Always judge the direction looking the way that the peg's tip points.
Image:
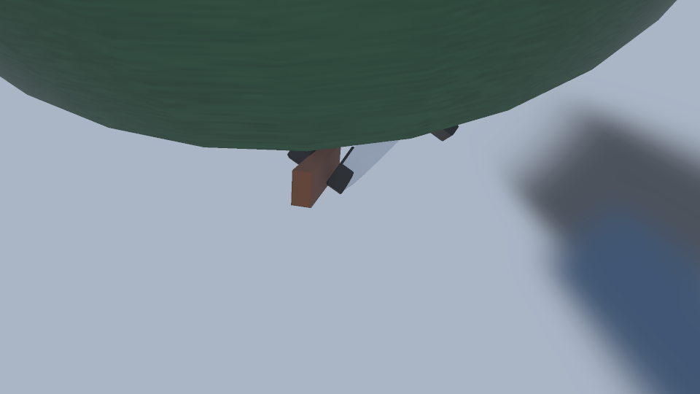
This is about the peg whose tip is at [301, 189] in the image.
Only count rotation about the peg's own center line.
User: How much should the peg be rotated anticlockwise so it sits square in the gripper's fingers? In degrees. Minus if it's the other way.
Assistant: 29

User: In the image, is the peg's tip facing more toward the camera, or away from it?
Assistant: toward
